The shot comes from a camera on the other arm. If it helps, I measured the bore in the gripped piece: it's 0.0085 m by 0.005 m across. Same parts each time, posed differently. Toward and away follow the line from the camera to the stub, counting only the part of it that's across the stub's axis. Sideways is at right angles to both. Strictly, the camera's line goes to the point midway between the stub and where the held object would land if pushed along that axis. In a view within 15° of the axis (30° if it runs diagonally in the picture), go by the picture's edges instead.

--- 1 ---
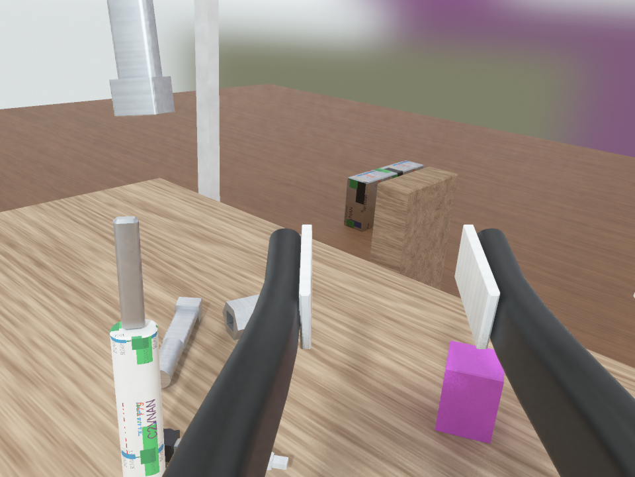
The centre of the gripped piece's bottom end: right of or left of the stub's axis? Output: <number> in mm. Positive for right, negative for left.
7.8
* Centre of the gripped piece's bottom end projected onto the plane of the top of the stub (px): [151, 215]
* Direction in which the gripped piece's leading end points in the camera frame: [0.06, 0.96, 0.27]

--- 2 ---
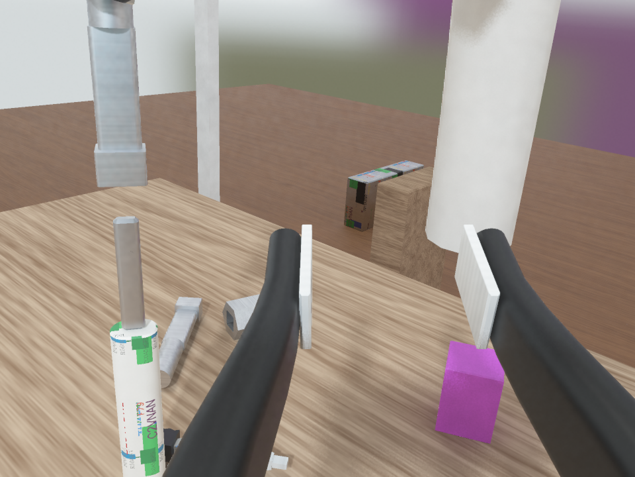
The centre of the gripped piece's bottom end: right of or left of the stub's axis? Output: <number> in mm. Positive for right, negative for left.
0.0
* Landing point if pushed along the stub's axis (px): [125, 217]
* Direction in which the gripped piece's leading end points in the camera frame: [-0.06, 0.92, 0.39]

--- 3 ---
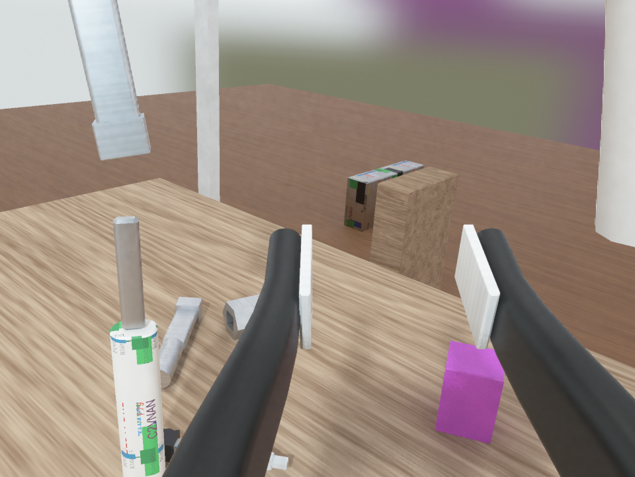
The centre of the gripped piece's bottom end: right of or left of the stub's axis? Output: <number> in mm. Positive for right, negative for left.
1.6
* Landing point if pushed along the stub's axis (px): [131, 218]
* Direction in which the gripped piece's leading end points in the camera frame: [0.10, 0.93, 0.36]

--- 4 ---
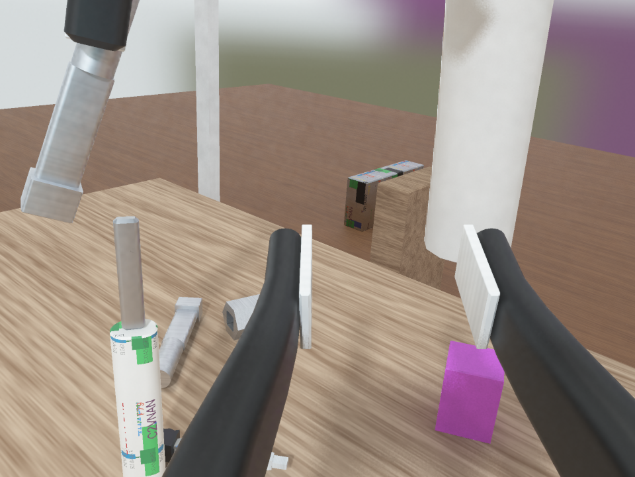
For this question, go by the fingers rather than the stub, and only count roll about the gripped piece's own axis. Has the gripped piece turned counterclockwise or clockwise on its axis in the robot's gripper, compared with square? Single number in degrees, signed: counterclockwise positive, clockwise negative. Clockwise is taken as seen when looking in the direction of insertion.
9
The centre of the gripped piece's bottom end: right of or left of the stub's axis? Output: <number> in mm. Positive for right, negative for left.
-22.7
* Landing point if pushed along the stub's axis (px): [47, 220]
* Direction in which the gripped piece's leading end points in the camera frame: [-0.41, 0.88, 0.25]

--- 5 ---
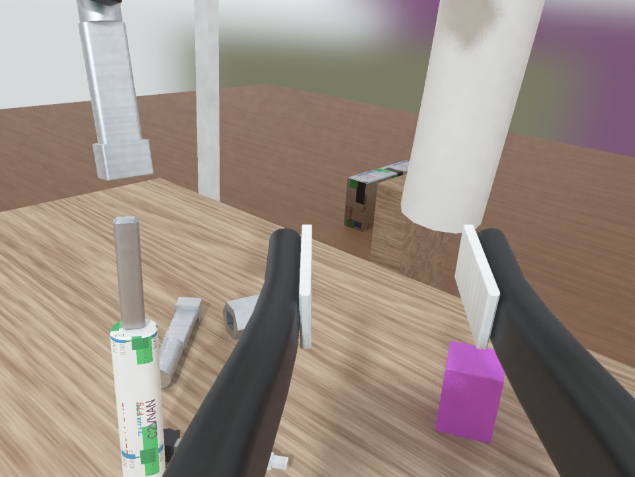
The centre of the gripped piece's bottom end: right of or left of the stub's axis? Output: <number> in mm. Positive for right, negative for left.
1.0
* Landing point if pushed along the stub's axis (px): [128, 215]
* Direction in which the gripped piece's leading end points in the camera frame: [0.08, 0.97, 0.25]

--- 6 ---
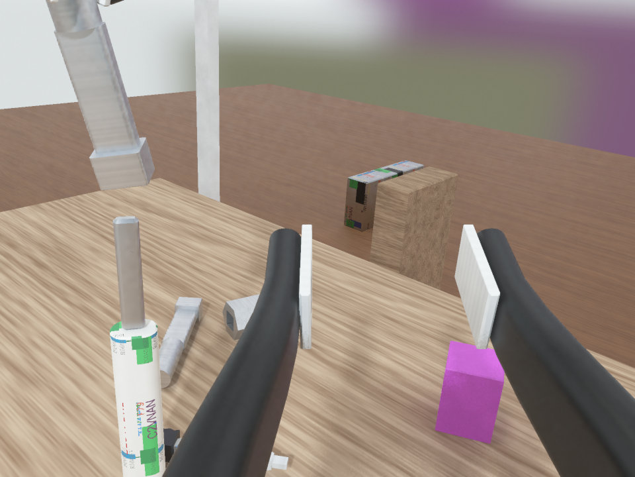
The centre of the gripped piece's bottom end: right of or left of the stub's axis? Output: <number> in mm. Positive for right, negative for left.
1.6
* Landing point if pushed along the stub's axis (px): [131, 221]
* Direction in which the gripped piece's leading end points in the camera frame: [0.10, 0.83, 0.55]
